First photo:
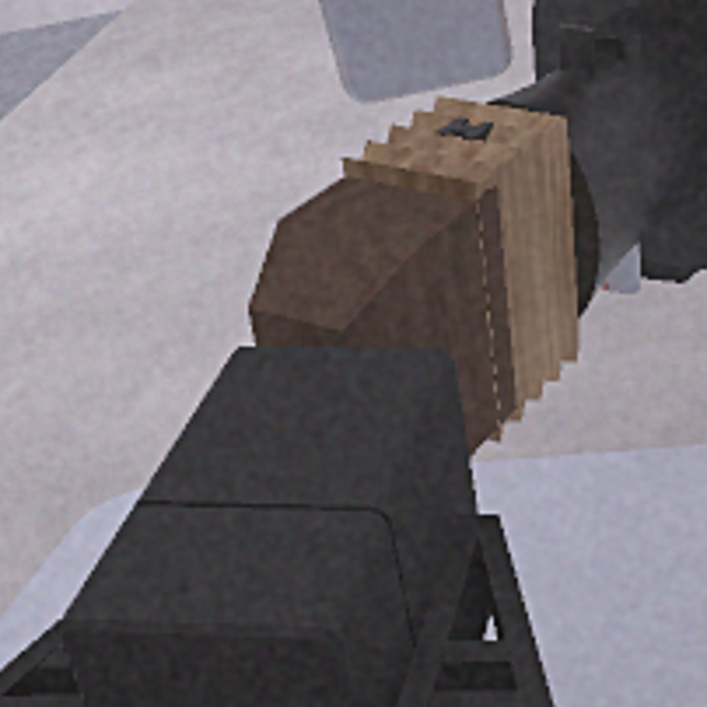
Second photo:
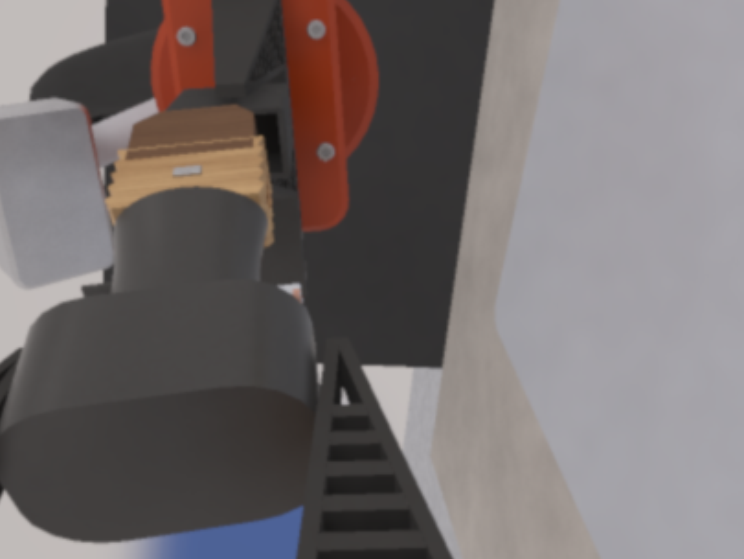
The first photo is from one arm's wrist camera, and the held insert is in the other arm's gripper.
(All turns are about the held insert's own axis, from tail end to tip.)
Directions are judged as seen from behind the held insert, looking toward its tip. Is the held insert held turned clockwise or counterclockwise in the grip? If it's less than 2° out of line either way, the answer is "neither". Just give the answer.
neither
